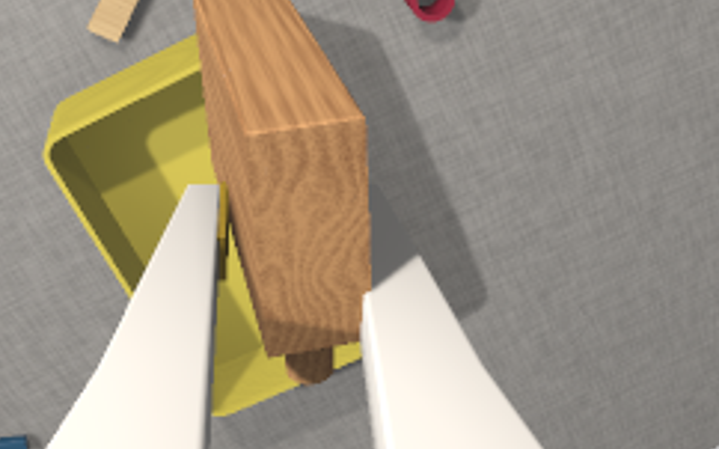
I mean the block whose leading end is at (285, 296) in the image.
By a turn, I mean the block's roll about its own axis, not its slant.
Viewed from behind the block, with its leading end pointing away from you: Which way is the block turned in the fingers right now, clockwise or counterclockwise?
Counterclockwise

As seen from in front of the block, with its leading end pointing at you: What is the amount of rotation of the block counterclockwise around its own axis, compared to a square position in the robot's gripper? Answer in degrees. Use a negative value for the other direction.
-10

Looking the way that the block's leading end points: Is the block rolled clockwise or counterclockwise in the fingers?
Counterclockwise
